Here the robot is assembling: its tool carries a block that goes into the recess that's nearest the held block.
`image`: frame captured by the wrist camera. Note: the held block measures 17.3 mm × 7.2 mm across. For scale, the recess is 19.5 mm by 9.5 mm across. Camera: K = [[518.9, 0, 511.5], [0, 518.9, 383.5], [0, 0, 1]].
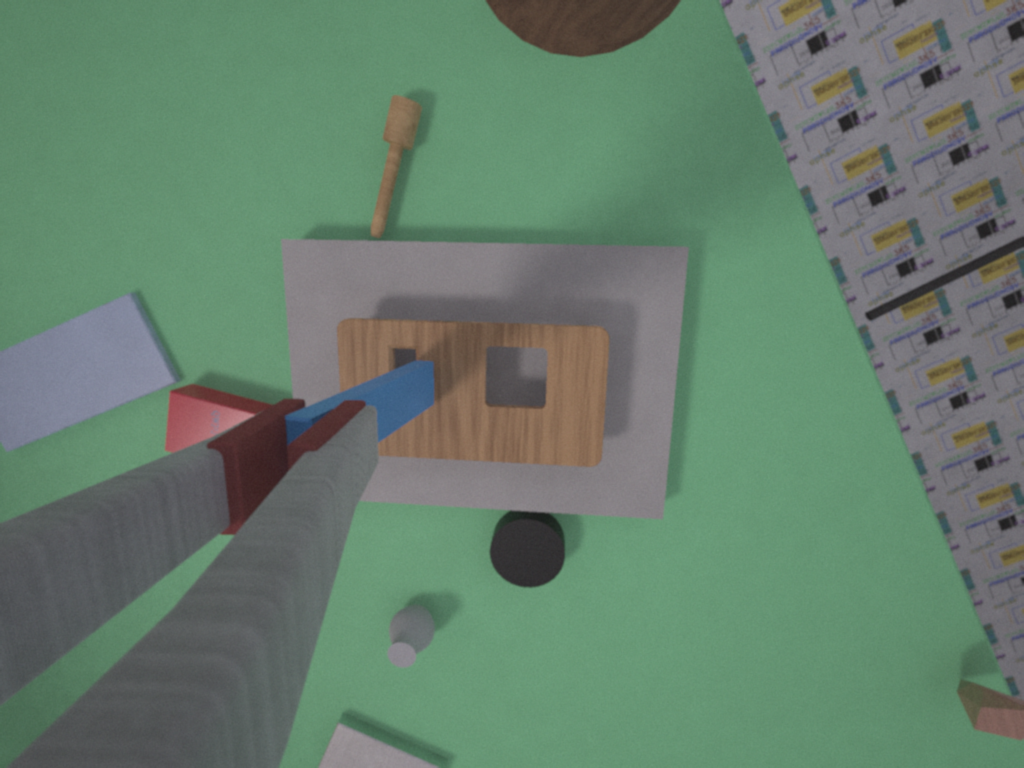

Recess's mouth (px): [404, 373]
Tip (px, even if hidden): [425, 382]
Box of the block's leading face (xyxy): [418, 361, 432, 402]
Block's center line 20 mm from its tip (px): [405, 393]
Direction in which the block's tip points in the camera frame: [0.21, -0.21, 0.95]
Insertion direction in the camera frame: [0.09, -0.22, 0.97]
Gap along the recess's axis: 0.6 mm
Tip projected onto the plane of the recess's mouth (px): [426, 381]
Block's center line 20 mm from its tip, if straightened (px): [411, 394]
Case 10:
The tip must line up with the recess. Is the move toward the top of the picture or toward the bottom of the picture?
Up
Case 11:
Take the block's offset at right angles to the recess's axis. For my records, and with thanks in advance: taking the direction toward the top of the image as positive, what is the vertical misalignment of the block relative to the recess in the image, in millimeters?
-3.2 mm
